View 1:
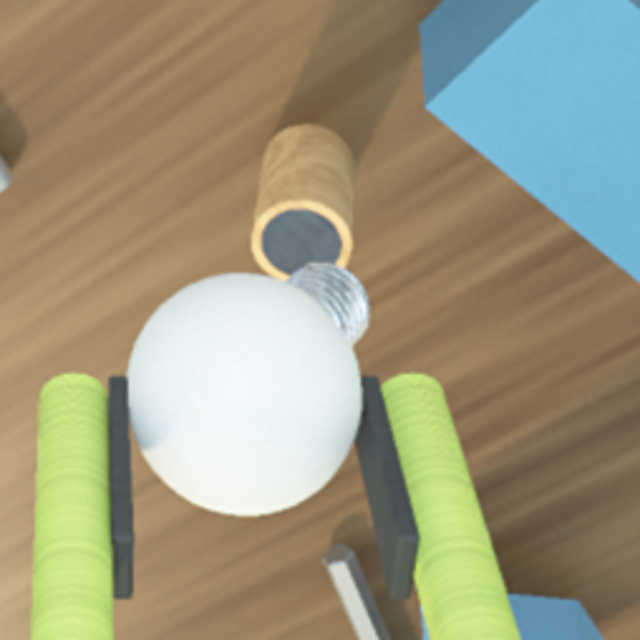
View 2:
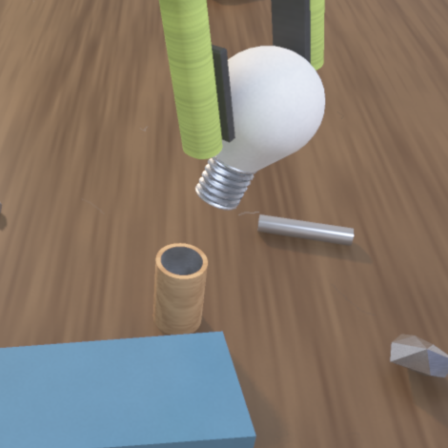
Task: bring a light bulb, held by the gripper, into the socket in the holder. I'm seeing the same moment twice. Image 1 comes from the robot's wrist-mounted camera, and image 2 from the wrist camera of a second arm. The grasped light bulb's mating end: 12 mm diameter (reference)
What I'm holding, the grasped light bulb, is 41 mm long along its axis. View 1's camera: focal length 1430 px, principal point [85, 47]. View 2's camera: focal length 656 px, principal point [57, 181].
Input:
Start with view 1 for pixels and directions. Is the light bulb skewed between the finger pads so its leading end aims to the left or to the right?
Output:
right
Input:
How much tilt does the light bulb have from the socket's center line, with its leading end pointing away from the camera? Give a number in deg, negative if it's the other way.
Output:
9
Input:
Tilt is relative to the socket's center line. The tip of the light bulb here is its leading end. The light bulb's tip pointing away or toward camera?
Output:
away
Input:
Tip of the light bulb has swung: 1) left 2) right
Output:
2
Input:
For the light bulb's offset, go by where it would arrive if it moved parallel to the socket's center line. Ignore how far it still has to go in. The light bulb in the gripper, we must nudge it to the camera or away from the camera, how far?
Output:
Away from the camera, 12.8 mm.
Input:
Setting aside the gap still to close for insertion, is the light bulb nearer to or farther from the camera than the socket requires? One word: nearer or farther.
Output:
nearer
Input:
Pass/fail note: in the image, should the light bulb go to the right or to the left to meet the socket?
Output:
To the left
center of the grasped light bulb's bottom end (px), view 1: [328, 302]
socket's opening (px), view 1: [301, 243]
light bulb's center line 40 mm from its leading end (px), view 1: [196, 439]
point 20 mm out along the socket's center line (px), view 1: [294, 316]
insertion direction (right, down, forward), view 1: [0.18, -0.41, 0.89]
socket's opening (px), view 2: [181, 260]
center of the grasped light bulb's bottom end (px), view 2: [215, 197]
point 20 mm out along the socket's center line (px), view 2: [185, 210]
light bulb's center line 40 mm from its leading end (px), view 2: [287, 57]
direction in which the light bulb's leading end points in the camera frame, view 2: [-0.30, 0.82, 0.48]
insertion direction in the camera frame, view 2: [0.06, 0.80, 0.60]
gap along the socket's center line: 34.4 mm
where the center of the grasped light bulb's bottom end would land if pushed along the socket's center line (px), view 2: [205, 290]
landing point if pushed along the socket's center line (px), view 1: [335, 175]
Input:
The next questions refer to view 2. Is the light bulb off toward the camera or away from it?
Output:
toward
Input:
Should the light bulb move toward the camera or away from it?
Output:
away
